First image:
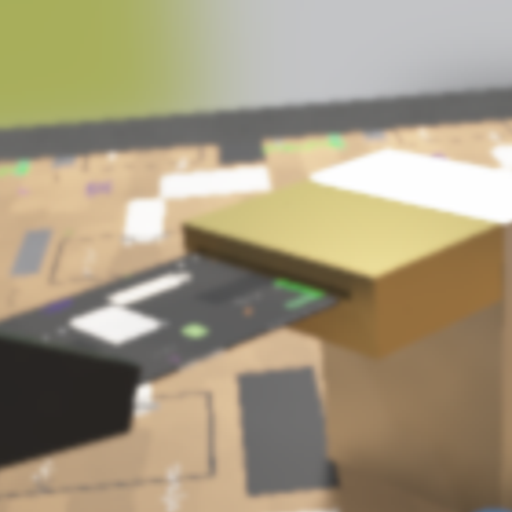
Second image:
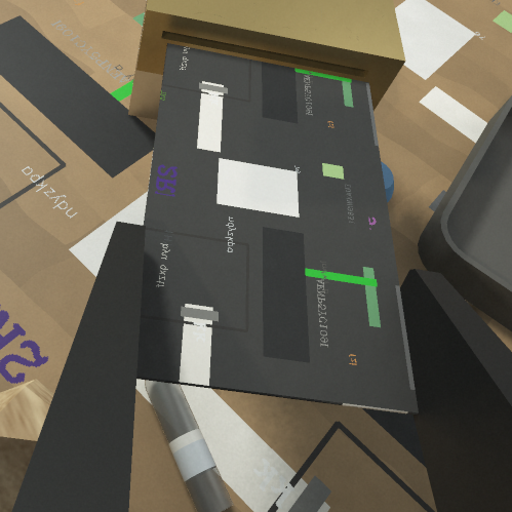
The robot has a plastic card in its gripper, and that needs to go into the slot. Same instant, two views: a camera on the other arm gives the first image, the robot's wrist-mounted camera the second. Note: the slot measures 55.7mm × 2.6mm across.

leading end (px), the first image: (260, 276)
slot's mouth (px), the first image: (268, 272)
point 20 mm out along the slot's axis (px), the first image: (206, 296)
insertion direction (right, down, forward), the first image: [0.70, -0.37, 0.61]
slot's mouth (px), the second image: (266, 54)
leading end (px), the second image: (269, 64)
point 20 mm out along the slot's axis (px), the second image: (267, 110)
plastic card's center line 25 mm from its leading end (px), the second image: (270, 136)
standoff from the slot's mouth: 3.4 mm
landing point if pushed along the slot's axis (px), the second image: (269, 55)
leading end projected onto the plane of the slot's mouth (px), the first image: (270, 272)

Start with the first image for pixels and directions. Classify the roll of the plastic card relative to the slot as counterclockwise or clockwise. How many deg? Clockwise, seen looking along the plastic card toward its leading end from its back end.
0.0 deg

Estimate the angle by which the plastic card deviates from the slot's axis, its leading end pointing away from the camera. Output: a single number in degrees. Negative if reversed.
-0.3

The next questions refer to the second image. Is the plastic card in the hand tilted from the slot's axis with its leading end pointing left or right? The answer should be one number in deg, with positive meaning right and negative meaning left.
0.3

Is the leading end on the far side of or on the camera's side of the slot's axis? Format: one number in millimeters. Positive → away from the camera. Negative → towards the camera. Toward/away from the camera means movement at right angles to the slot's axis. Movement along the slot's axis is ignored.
0.2
